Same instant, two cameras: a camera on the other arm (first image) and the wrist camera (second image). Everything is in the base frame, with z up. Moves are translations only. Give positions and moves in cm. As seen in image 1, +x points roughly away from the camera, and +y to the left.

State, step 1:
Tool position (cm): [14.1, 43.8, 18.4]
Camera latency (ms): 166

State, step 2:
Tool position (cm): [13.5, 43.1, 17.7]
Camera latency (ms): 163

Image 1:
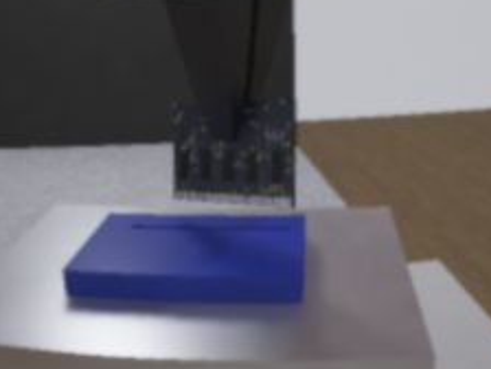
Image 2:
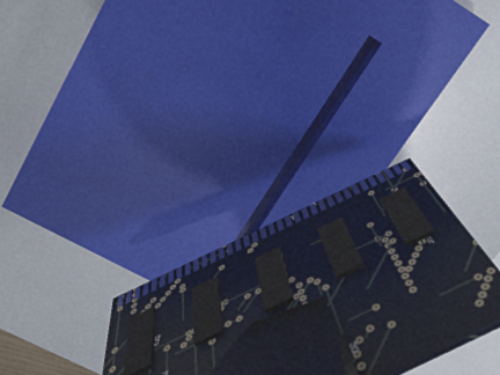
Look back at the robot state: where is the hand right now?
[13.5, 43.1, 17.7]
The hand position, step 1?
[14.1, 43.8, 18.4]
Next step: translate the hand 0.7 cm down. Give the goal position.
[13.5, 43.1, 17.0]
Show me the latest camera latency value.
163 ms
